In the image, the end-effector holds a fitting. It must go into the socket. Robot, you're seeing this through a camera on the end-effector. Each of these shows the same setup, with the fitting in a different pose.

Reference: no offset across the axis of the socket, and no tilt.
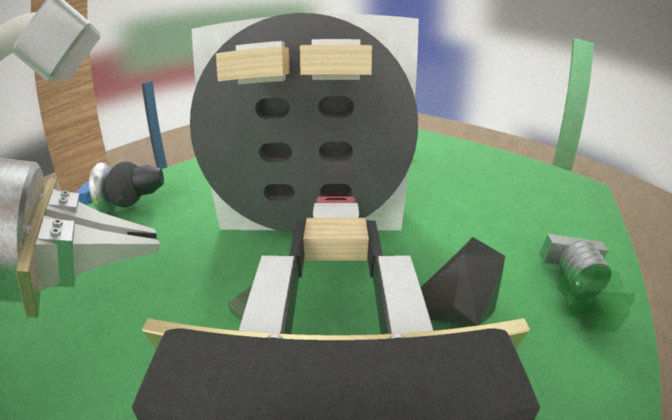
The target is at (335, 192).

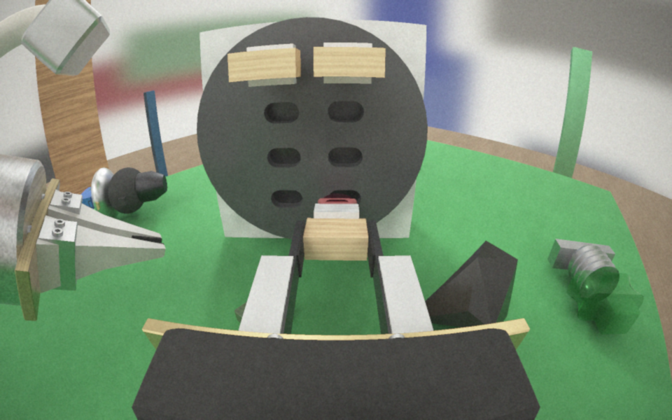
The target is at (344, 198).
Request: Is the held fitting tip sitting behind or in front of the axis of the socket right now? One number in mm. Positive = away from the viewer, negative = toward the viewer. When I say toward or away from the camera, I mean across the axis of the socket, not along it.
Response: -1.0
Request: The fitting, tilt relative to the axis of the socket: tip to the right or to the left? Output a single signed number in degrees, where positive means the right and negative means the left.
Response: 1.2
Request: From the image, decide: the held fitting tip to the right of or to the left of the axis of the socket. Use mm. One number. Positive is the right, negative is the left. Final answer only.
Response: -4.7
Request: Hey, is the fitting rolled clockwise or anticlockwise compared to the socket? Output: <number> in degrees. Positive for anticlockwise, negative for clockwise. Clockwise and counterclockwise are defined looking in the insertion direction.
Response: 0.0
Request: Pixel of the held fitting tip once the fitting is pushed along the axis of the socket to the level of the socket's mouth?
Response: (337, 197)

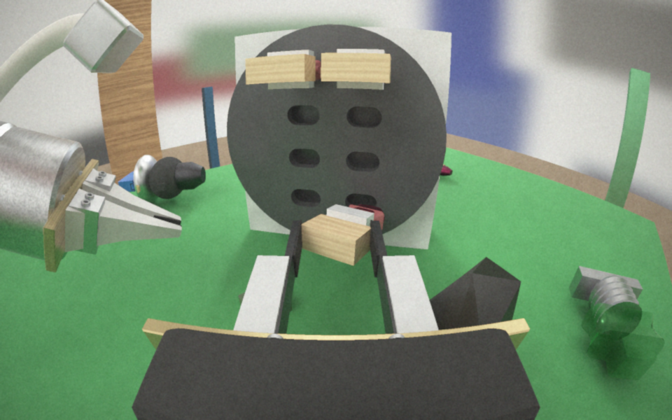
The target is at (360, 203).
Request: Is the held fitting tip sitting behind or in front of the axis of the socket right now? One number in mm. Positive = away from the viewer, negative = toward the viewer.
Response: 0.2
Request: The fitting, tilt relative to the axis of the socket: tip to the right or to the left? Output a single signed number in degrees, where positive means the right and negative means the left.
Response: 19.7
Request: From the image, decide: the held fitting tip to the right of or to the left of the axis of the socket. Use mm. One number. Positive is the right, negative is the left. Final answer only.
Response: 10.0
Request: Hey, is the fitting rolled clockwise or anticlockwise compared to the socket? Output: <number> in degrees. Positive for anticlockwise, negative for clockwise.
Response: 0.0
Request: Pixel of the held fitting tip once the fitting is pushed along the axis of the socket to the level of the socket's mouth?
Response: (375, 207)

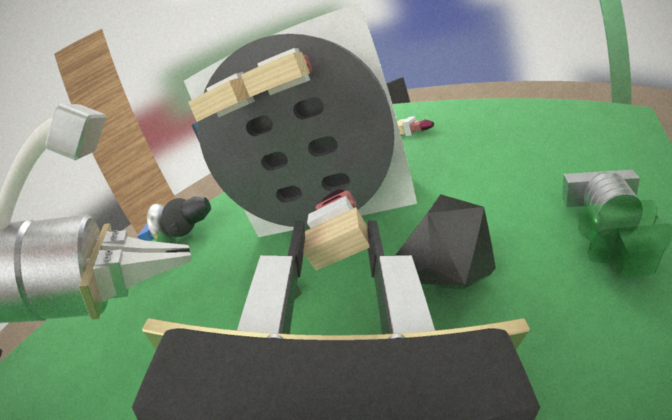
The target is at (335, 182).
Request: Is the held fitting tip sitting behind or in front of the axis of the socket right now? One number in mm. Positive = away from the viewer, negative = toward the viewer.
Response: -2.7
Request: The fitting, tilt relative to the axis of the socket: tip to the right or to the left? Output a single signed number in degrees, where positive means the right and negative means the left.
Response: -7.0
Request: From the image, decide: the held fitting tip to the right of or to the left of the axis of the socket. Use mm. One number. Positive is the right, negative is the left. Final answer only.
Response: 2.7
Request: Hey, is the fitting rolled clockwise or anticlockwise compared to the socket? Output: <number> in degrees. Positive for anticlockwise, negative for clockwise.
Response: 10.3
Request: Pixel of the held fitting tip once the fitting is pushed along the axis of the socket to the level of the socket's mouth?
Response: (340, 180)

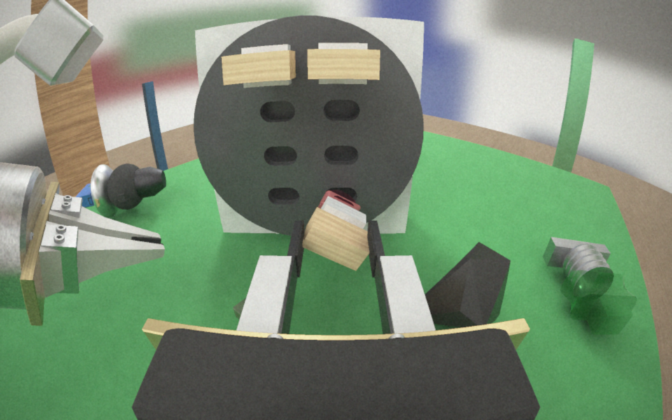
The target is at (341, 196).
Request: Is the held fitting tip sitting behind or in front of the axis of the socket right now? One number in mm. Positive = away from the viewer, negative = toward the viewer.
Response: -1.7
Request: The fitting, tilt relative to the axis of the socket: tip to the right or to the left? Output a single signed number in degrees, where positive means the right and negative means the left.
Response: 3.8
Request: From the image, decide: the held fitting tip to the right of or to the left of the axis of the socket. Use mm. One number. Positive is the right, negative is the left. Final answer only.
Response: 0.2
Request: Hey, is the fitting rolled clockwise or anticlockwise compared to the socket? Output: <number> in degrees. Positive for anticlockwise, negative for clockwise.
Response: -27.4
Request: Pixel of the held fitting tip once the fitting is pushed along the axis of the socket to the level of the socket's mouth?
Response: (341, 193)

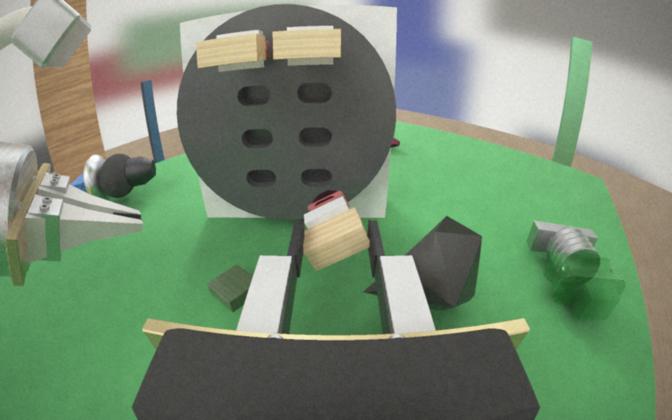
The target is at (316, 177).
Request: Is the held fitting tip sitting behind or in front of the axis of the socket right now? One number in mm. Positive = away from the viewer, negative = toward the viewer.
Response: 7.2
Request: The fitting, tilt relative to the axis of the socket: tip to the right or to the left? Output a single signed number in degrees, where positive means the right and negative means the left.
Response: -7.7
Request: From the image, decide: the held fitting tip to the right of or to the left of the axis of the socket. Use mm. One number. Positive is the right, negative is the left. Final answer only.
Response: 7.2
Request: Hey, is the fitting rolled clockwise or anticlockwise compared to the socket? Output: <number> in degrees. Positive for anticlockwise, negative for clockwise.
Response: 24.7
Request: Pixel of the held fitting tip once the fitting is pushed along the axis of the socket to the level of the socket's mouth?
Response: (325, 188)
